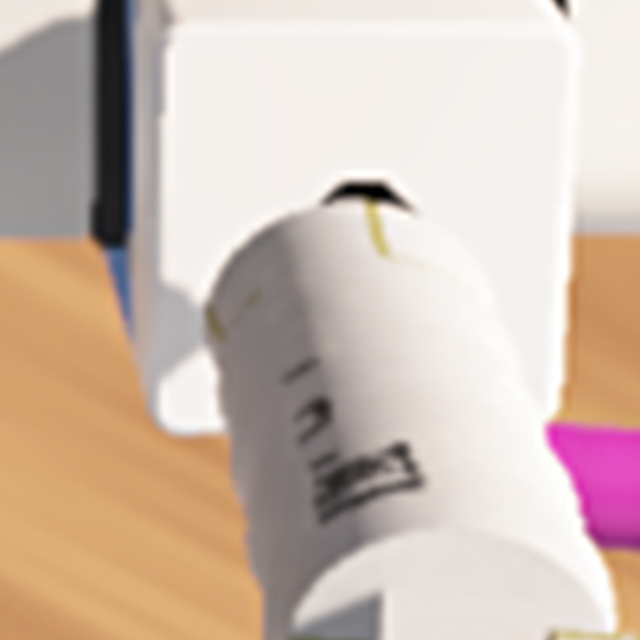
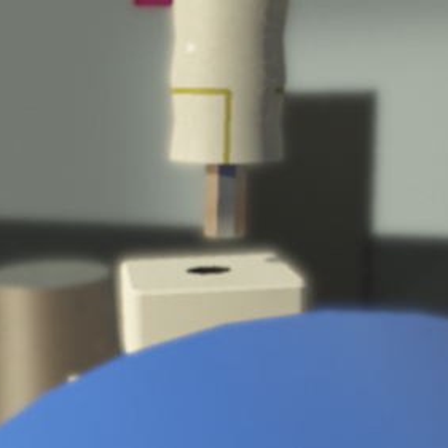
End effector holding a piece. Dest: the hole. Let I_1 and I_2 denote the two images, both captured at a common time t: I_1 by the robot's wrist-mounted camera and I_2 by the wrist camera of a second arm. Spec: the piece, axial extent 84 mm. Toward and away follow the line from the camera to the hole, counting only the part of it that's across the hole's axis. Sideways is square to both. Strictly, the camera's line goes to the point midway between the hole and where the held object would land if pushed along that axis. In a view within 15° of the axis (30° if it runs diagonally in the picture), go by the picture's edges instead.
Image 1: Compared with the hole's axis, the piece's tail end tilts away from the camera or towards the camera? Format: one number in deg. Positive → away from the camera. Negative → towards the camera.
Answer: -1
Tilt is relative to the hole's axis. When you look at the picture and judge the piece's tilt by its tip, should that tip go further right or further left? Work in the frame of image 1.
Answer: The tip should go further left.
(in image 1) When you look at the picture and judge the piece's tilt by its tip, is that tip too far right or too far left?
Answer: The tip is too far right.
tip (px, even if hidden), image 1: (332,267)
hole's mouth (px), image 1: (362,234)
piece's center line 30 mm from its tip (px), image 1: (411,533)
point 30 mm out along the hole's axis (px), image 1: (484,487)
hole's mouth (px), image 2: (208,270)
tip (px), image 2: (223,235)
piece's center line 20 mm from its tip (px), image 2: (230,23)
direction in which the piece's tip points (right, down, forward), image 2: [0.00, 0.96, 0.29]
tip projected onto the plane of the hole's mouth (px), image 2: (224,268)
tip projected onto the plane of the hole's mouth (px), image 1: (321,243)
